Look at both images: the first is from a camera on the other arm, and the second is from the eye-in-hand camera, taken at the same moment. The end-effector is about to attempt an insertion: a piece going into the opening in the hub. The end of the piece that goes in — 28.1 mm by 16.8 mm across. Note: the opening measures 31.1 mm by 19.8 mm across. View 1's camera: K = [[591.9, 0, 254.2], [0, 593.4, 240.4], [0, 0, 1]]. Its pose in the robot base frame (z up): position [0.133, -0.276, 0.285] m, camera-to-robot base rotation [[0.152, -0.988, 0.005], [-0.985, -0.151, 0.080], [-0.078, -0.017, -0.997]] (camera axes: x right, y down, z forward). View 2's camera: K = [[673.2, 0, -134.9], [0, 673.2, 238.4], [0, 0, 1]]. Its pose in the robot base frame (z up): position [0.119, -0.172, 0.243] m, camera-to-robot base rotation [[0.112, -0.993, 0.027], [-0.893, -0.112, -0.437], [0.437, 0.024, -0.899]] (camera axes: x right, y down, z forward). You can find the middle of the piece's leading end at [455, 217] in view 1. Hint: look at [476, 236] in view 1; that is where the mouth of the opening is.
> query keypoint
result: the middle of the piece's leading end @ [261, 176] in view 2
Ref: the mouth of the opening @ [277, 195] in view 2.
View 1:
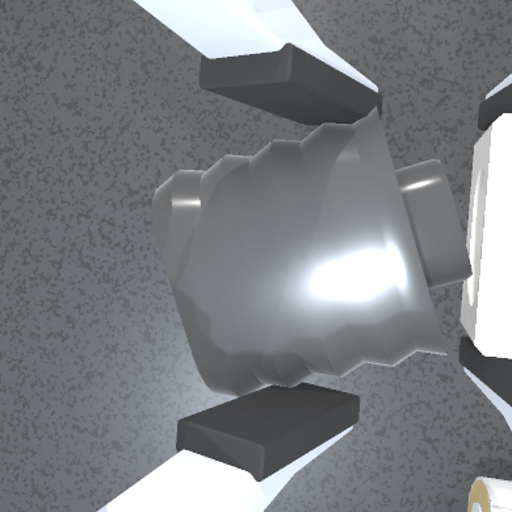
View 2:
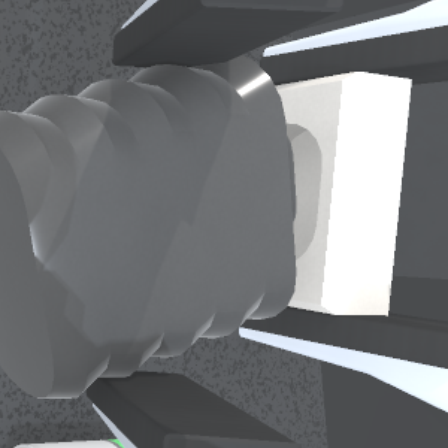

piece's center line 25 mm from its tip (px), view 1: [347, 247]
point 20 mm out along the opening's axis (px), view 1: [384, 229]
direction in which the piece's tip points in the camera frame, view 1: [0.93, -0.26, -0.25]
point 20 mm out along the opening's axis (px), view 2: [201, 189]
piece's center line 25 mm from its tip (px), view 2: [166, 209]
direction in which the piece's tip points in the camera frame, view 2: [0.93, -0.29, 0.24]
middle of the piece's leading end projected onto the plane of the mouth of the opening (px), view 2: [278, 178]
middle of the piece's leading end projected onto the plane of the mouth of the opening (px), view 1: [477, 219]

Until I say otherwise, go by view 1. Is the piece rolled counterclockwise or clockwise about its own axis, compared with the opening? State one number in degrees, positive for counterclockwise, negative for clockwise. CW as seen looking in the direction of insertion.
-7

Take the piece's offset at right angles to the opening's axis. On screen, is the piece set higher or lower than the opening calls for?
higher

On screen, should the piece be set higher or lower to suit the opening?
lower

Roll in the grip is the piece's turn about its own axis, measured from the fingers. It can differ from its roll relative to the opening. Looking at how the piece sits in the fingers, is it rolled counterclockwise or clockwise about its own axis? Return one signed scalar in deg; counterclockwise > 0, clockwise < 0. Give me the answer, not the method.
-7
